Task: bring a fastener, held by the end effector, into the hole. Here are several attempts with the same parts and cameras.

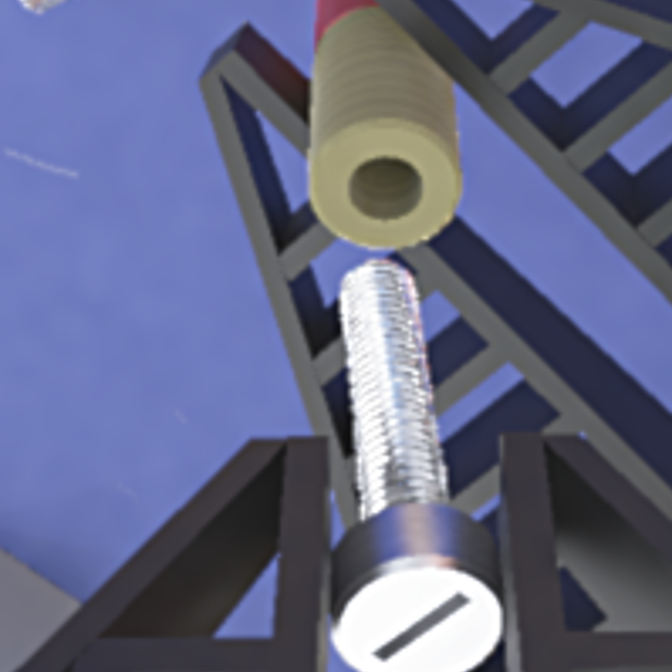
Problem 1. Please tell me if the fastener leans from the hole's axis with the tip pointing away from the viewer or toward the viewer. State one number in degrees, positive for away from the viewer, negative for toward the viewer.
-1.7

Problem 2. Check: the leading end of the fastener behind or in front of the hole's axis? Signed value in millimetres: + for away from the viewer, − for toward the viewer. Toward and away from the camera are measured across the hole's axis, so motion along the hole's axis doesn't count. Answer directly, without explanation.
-3.6

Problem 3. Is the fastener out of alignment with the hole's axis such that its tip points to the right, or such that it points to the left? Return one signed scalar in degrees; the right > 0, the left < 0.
-3.8
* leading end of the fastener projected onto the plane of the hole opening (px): (375, 138)

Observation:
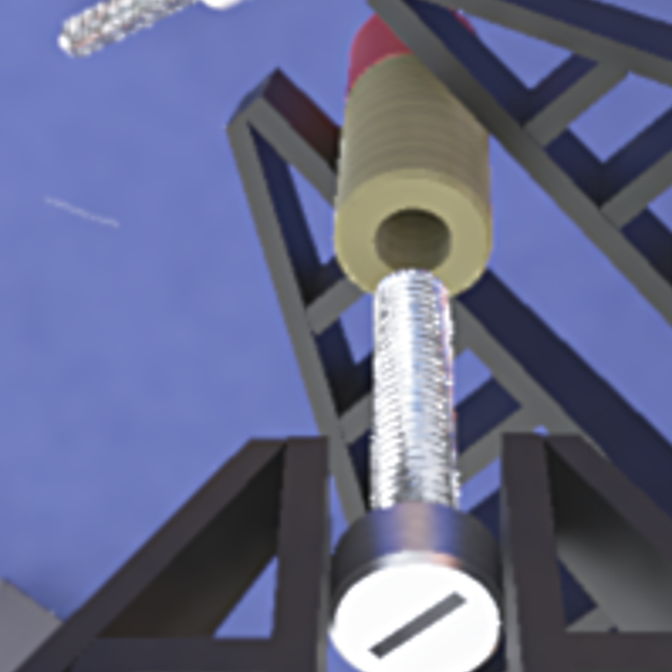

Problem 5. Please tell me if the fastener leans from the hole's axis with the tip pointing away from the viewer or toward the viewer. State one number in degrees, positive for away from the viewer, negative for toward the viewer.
-1.3

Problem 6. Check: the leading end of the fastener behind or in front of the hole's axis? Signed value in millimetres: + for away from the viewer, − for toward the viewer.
-3.1

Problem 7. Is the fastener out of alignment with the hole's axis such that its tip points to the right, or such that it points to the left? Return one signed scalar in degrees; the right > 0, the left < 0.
-1.3
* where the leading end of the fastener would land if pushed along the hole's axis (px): (414, 196)

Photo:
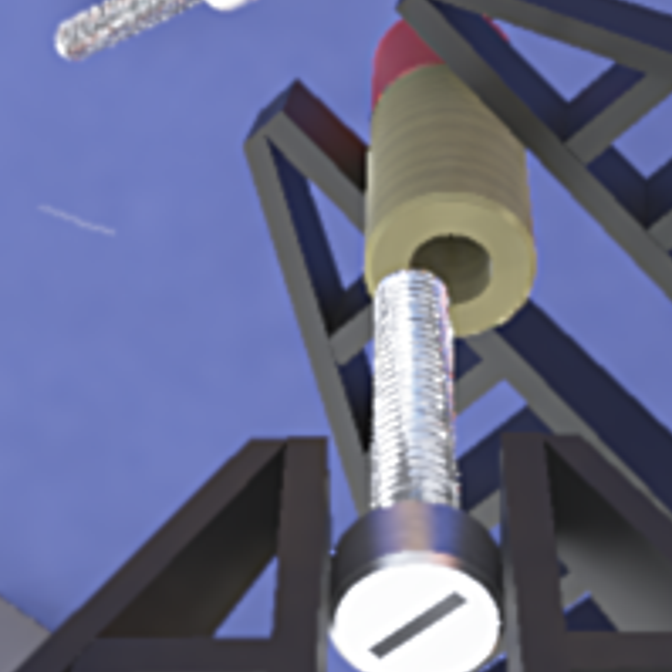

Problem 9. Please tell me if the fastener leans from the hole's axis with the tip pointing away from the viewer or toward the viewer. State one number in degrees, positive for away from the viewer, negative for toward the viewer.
-1.0

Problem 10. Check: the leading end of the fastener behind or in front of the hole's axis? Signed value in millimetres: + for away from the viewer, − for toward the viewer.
0.0

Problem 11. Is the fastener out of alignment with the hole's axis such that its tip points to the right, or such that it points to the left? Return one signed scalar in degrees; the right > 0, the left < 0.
-0.7
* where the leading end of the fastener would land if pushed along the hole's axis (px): (412, 270)

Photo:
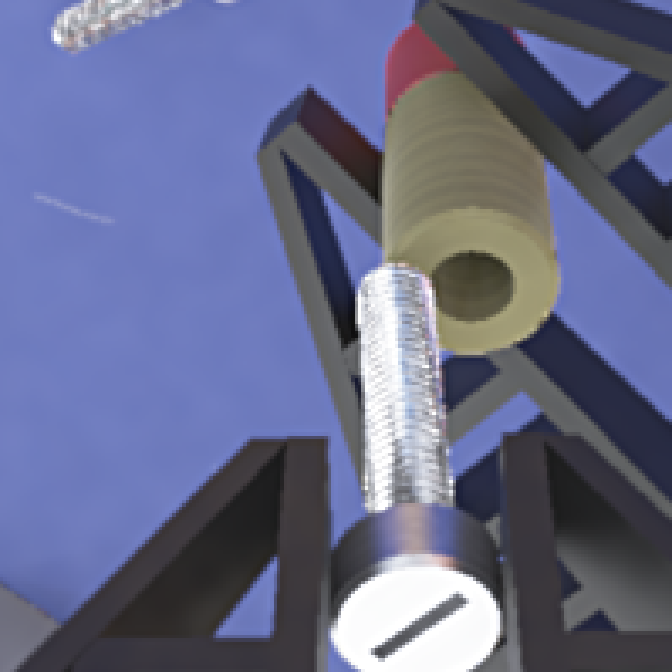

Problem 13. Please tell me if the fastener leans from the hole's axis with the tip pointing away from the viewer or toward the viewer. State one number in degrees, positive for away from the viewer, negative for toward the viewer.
-1.1

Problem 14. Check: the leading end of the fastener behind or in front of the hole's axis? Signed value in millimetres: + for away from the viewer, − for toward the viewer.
-0.2

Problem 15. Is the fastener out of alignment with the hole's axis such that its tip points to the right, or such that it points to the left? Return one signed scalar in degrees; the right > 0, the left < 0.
-2.2
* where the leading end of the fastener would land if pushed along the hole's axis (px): (395, 286)

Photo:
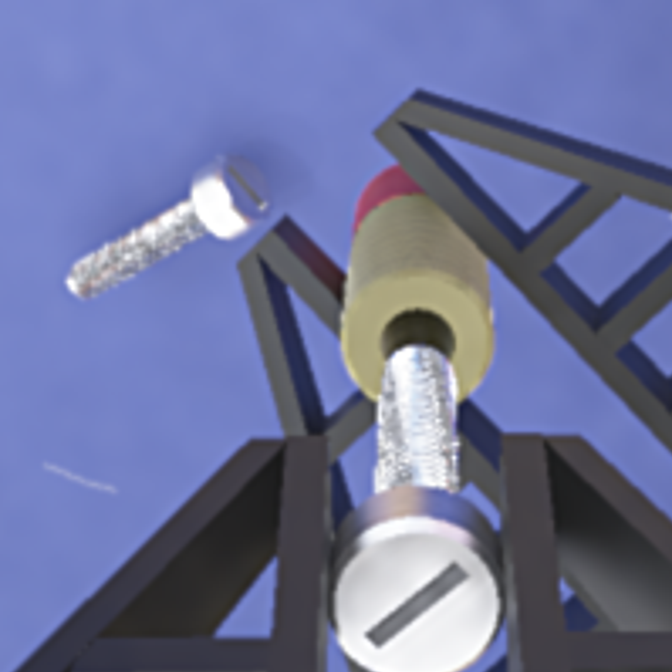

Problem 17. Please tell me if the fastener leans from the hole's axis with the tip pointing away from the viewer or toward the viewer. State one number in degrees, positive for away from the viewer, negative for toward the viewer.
0.0

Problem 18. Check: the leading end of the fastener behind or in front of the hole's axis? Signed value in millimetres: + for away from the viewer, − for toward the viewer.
-3.5

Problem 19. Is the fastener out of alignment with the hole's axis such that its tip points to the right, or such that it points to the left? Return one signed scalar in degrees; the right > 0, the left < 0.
0.0
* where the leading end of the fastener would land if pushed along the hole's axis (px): (419, 289)

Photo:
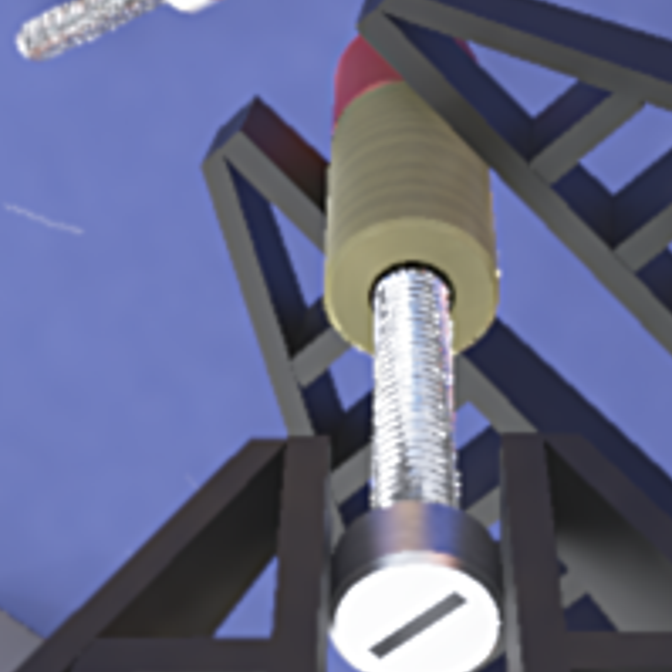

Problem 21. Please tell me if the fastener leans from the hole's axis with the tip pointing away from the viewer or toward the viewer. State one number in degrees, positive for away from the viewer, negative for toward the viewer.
0.0

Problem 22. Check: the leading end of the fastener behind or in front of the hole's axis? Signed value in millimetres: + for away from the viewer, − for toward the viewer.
0.0

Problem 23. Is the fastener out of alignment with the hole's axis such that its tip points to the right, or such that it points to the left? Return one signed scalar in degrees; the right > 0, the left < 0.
0.0
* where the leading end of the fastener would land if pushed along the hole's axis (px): (411, 296)

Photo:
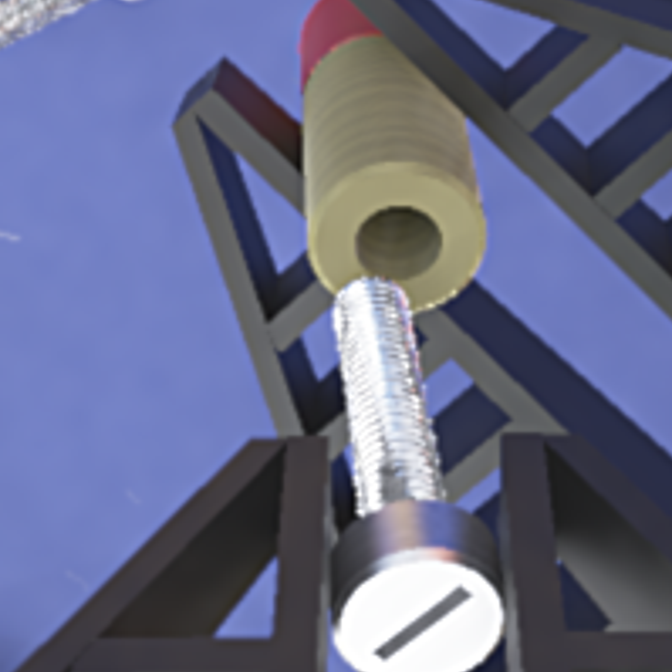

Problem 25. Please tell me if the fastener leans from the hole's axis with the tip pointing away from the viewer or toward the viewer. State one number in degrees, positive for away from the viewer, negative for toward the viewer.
-0.3

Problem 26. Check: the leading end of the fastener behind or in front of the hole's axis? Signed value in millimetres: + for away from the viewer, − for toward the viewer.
3.6

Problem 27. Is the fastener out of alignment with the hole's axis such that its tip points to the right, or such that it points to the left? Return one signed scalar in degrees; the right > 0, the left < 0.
-2.2
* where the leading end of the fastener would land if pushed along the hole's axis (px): (370, 303)

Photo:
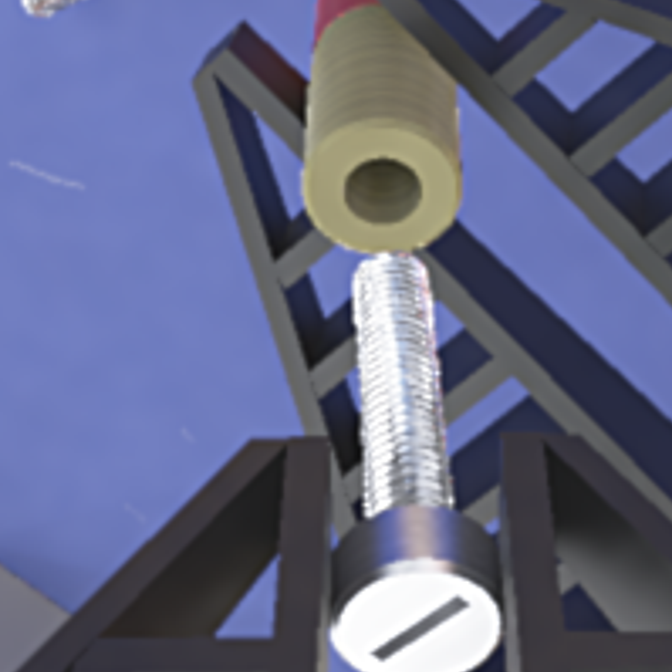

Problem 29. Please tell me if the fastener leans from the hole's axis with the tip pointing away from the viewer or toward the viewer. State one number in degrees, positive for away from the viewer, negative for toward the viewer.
-4.3

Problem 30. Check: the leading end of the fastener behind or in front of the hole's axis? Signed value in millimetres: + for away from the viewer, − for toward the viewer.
-1.6

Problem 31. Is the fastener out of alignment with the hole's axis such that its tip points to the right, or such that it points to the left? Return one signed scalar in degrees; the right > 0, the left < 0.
-2.9
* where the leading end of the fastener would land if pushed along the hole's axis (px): (391, 168)
